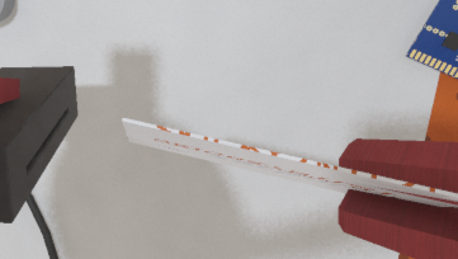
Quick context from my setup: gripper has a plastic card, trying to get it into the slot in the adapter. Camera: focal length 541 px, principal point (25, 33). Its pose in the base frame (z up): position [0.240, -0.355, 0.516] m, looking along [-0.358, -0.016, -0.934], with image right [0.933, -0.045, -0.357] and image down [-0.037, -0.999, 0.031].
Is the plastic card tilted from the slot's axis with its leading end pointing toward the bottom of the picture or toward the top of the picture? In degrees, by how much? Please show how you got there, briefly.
Leading end at (126, 131)
50 mm back along its center line: (298, 171)
If it were straight, that would be at (302, 134)
The difference has a component of 38.1 px toward the bottom of the picture
At about 3.58 px/mm, that's 38.1 / 3.58 = 10.6 mm
Its back end leans asin(10.6 / 50) = 12° that way, so its leading end points toward the top of the picture
Answer: Up, 12°
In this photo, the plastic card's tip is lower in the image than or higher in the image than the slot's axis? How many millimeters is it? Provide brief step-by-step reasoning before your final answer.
Leading end at (126, 131), slot at (50, 136)
Gap along the axis ≈ 25.0 mm
Pushed straight in, it lands at (48, 130)
Its miss has a component of 5.9 px toward the top of the picture
Scale that way ≈ 3.09 px/mm
Offset = 5.9 / 3.09 = 1.9 mm
Answer: Higher, 1.9 mm
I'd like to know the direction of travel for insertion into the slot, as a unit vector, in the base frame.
[-1.00, 0.00, 0.06]
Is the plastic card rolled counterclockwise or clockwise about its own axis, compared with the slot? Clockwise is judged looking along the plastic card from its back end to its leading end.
Clockwise
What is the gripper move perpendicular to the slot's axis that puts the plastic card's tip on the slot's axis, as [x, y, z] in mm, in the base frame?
[-0.1, -2.4, -1.9]
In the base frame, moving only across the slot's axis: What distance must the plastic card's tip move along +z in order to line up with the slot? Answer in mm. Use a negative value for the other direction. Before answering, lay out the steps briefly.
Move toward the bottom of the picture ≈ 1.9 mm, along [0.01, -0.98, 0.21]
Move to the far side ≈ 2.3 mm, along [-0.06, -0.21, -0.98]
z: 1.9 × 0.21 + 2.3 × -0.98 = -1.9 mm
Answer: -1.9
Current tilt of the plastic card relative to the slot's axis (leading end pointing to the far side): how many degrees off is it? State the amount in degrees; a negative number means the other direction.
-4
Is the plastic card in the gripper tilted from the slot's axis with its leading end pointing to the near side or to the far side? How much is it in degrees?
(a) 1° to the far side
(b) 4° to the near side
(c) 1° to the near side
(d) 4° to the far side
b
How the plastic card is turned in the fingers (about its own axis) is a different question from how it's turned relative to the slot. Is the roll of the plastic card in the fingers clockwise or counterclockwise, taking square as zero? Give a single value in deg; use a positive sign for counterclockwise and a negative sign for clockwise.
-28
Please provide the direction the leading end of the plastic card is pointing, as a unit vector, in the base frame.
[-0.97, 0.22, 0.08]
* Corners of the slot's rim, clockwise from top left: (67, 108), (68, 112), (27, 173), (27, 167)
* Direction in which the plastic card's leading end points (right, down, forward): [-0.94, -0.18, 0.27]
